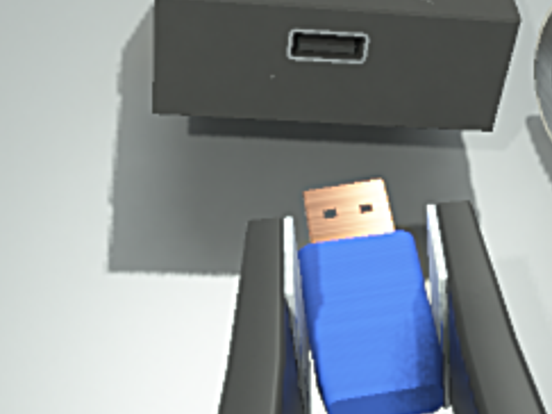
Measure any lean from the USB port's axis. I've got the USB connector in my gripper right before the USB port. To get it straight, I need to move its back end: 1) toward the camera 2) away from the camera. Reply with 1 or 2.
1

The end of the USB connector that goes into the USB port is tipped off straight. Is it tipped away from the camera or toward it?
toward

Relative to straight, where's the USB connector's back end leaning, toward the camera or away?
It's leaning away from the camera.

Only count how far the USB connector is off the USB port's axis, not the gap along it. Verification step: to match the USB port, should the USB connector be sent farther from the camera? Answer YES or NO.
NO

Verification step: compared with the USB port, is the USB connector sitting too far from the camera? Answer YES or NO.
YES

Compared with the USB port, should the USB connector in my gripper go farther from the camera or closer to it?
It should go closer to the camera.

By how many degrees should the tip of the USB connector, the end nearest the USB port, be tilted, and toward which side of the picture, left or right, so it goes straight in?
3.1° to the right

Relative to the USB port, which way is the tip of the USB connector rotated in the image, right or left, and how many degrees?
Left, 3.1 degrees

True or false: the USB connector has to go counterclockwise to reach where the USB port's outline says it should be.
False.
